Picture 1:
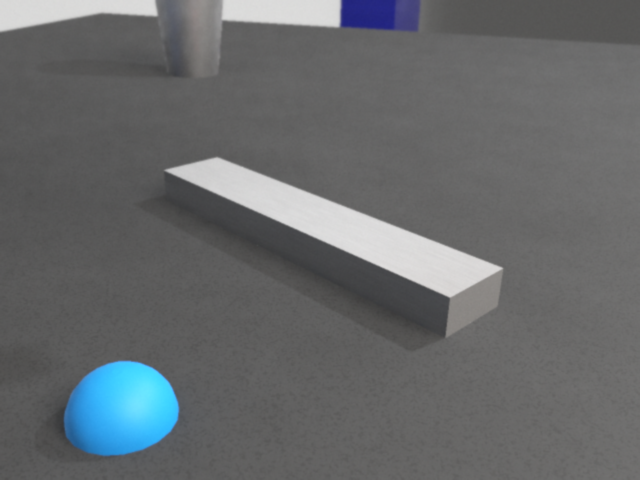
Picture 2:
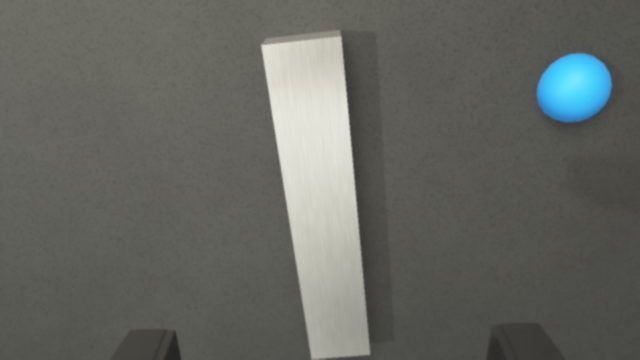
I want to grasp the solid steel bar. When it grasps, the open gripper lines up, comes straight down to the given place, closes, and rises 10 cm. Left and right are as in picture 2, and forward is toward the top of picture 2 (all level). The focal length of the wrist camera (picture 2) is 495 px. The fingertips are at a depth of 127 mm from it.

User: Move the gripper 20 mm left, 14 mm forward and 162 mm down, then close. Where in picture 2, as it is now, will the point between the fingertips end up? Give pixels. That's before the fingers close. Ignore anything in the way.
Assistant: [292, 108]

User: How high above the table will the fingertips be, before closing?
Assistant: 9 mm

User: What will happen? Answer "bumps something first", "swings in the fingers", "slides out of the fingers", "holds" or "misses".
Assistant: swings in the fingers
